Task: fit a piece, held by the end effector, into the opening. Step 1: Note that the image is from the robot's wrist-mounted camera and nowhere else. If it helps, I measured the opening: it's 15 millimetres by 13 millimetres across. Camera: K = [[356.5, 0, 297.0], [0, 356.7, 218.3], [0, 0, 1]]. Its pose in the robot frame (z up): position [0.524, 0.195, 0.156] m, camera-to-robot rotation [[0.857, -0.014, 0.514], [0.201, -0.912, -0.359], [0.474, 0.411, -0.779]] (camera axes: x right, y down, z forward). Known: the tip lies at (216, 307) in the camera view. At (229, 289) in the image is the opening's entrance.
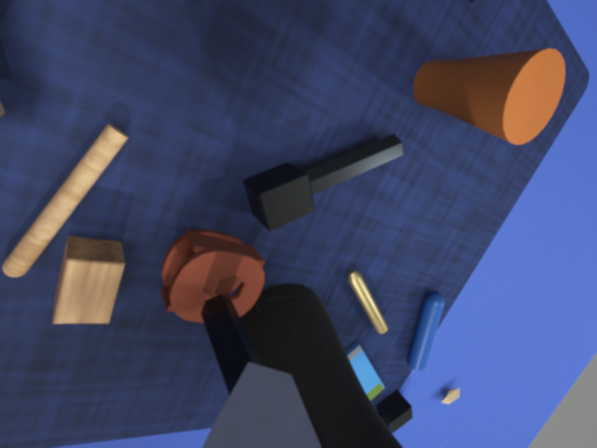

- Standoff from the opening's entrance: 0.007 m

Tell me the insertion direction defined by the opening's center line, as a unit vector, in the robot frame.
[0.00, 0.00, -1.00]

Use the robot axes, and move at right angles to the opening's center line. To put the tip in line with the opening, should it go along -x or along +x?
+x

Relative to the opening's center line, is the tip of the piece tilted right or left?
Right

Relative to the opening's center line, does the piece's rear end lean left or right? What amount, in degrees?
3° left

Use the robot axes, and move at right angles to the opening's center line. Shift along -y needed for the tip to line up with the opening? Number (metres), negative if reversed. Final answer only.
-0.004
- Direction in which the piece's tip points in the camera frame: [-0.44, -0.46, 0.77]

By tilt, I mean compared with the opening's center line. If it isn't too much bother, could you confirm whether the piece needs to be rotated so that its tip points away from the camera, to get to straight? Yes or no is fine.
Yes

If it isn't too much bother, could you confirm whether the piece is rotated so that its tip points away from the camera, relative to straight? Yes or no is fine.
No
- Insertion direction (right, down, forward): [-0.47, -0.41, 0.78]
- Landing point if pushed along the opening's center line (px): (212, 298)
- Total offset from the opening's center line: 0.009 m
